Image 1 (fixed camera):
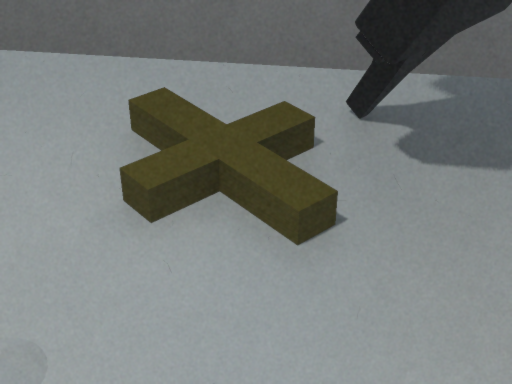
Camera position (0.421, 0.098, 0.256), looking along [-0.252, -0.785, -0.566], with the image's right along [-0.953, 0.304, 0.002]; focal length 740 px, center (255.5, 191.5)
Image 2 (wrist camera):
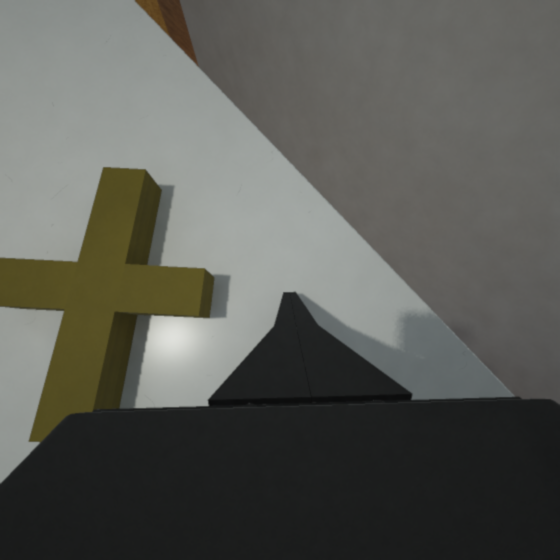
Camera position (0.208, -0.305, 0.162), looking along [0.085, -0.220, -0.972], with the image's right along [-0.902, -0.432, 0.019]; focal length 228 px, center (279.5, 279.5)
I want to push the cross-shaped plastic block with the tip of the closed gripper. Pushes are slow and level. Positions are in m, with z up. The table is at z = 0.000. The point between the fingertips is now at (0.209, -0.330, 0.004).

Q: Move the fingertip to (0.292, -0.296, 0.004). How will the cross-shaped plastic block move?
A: It slides along with almost no turn.
